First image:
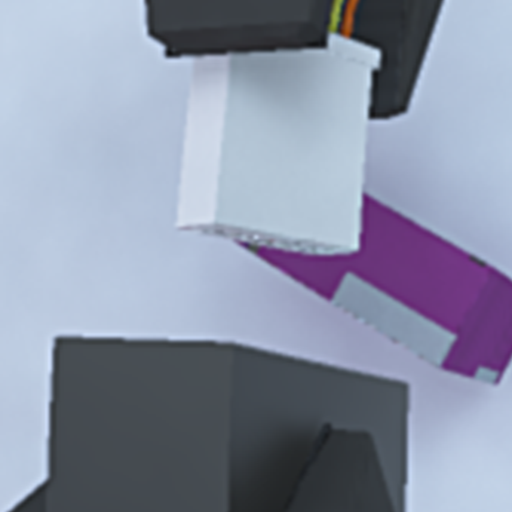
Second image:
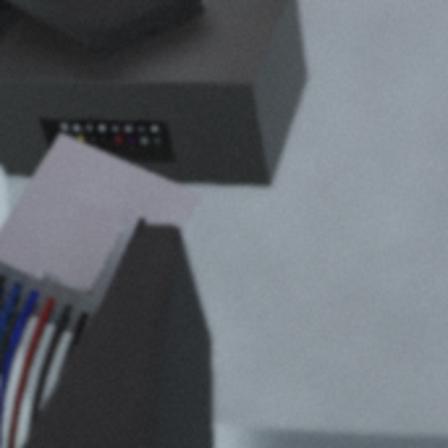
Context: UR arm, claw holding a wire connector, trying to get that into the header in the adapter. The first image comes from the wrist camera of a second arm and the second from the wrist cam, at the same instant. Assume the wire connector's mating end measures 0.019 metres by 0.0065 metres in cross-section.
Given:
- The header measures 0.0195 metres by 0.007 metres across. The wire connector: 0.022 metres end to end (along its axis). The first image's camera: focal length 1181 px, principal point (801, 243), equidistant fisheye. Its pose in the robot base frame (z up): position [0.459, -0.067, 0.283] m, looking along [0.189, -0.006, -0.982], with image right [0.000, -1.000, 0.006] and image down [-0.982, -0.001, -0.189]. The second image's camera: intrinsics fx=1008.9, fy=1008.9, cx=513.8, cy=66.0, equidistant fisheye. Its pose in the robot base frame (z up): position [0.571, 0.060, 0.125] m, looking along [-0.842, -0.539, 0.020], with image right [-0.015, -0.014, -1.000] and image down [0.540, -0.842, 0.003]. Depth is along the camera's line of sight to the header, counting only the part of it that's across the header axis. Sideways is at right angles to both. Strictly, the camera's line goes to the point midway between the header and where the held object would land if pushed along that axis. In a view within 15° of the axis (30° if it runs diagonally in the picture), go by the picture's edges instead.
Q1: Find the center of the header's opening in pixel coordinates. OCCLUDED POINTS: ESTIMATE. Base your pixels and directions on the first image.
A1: (256, 361)

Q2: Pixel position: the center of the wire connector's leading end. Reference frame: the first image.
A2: (269, 241)

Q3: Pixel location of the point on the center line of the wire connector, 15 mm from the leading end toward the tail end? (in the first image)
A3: (282, 96)

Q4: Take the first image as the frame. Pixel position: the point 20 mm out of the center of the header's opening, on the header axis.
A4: (272, 148)

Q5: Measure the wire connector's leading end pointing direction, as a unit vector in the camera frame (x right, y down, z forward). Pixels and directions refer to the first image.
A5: [0.00, 0.99, -0.15]

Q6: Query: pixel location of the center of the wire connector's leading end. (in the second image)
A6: (126, 180)

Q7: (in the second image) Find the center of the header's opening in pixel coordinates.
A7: (106, 140)

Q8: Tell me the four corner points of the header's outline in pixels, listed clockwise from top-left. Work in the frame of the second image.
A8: (38, 118), (166, 121), (176, 162), (51, 158)

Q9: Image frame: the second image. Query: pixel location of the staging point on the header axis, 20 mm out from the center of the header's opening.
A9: (53, 238)

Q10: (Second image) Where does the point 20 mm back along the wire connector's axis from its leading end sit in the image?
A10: (65, 295)

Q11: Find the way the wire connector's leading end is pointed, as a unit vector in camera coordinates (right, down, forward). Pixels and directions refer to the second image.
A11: [0.06, -0.54, 0.84]

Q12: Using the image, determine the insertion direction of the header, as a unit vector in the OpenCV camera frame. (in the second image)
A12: [0.02, -0.54, 0.84]

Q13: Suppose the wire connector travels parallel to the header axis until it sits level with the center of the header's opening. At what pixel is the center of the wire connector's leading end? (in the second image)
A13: (157, 120)

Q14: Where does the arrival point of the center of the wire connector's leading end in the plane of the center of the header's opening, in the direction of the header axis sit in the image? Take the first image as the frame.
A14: (261, 368)

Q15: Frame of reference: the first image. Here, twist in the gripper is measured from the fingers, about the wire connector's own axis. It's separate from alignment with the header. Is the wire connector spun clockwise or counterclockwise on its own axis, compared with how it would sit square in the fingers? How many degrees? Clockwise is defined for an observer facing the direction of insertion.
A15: clockwise, 26°

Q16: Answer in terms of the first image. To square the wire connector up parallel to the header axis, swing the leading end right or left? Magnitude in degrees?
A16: left, 1°

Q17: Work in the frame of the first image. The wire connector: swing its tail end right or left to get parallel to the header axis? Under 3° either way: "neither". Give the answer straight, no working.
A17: neither

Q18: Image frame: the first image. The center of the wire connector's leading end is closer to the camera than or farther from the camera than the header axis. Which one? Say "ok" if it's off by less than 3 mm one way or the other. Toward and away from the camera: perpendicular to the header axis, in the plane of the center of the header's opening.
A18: farther

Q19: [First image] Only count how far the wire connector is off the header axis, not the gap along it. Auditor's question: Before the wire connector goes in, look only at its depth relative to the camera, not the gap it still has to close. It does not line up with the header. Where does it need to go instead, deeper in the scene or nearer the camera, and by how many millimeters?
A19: Nearer the camera, 9.1 mm

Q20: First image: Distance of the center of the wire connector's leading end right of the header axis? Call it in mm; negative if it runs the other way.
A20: +0.5

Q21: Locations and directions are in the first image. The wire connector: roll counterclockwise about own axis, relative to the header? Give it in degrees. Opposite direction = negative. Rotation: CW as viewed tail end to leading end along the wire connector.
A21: -26

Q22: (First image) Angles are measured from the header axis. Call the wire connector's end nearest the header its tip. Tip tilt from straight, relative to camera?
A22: 2° away from the camera.
